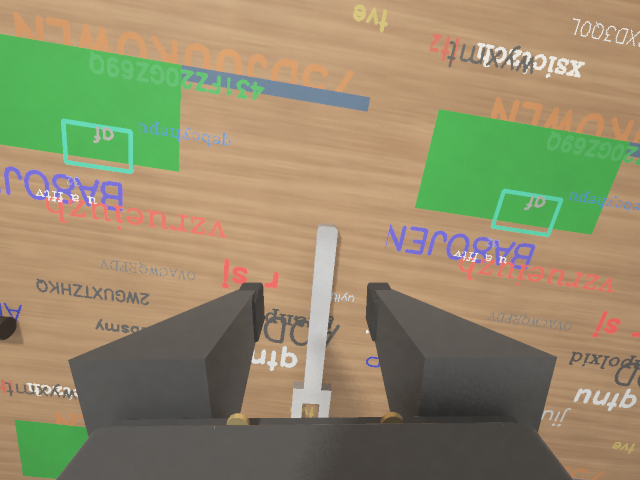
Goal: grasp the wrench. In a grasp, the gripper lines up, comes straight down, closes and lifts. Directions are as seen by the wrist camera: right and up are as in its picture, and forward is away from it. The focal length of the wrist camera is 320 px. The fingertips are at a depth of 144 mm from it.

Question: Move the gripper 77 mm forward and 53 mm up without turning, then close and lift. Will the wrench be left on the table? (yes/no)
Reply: yes

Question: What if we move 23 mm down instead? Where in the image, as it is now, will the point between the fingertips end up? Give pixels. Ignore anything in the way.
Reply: [315, 353]

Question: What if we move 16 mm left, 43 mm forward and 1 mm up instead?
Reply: [289, 285]
